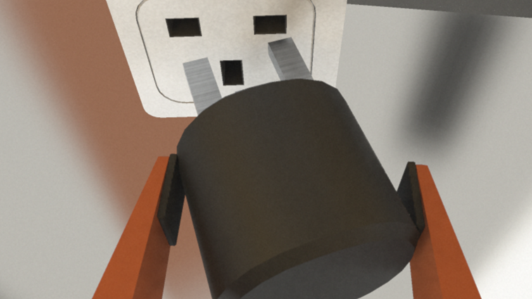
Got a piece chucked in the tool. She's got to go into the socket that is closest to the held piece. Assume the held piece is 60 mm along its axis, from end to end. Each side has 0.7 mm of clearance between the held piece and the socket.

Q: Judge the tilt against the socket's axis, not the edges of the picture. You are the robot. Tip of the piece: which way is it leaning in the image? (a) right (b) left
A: b

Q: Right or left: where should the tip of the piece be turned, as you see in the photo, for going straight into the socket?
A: right

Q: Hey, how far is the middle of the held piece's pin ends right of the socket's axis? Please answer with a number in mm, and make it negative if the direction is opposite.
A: 3

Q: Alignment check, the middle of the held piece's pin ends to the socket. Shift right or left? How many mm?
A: 3 mm left

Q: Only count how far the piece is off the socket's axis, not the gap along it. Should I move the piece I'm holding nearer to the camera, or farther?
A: I should move it nearer.

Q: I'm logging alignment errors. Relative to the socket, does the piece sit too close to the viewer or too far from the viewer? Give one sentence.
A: It sits too far from the viewer.
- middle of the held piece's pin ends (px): (240, 79)
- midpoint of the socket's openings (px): (230, 53)
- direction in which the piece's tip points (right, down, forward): [-0.31, -0.76, 0.57]
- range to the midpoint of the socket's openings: 13.3 cm
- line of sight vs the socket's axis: 43.4°
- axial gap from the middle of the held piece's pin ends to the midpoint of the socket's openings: 6 mm
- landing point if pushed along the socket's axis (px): (240, 63)
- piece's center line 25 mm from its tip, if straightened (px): (239, 156)
